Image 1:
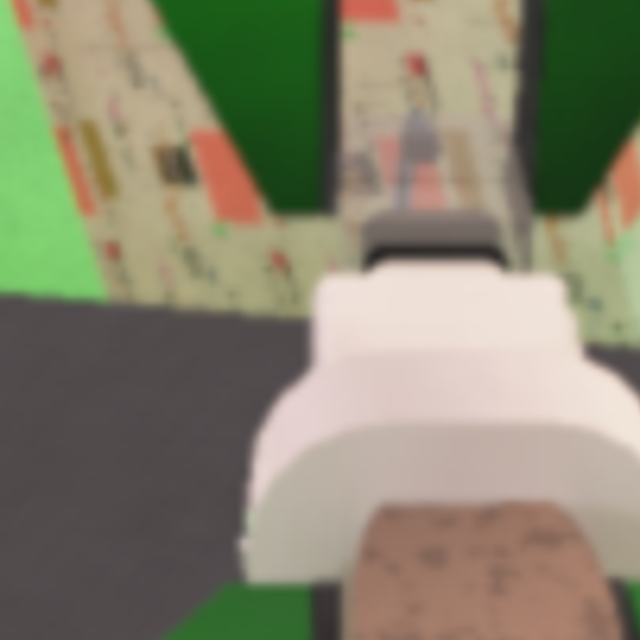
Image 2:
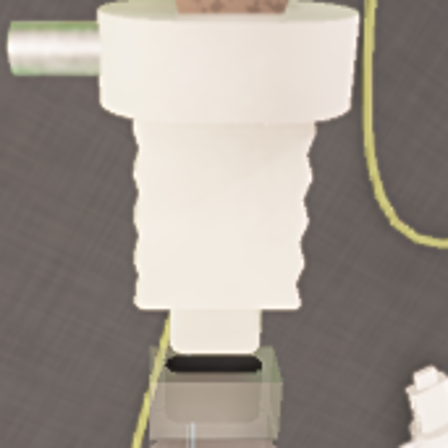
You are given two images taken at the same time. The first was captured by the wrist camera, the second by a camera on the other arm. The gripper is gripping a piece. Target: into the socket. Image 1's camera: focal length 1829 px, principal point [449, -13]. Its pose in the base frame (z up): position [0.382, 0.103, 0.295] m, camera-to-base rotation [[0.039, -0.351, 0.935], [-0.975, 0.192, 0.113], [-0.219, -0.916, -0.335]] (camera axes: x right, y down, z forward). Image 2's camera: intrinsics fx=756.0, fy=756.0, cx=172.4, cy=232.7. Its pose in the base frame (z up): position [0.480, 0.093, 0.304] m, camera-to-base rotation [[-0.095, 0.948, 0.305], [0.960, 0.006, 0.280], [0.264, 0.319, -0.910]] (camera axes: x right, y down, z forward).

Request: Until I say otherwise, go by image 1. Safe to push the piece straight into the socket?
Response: Yes. It's lined up and straight, so guide it straight in.
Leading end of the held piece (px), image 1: [437, 280]
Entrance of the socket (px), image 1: [435, 267]
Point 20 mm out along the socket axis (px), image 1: [446, 368]
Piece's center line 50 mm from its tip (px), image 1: [471, 605]
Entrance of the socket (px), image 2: [214, 364]
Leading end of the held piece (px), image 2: [214, 347]
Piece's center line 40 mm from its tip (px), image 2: [226, 50]
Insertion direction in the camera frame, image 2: [-0.01, 0.91, 0.40]
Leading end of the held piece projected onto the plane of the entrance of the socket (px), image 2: [214, 364]
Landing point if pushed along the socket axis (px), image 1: [435, 267]
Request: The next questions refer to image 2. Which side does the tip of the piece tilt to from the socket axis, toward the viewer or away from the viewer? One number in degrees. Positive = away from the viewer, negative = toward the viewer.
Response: 0.0
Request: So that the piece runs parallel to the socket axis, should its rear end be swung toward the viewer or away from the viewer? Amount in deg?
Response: 0.0°
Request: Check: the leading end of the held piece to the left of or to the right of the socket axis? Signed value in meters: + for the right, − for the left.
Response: 0.000
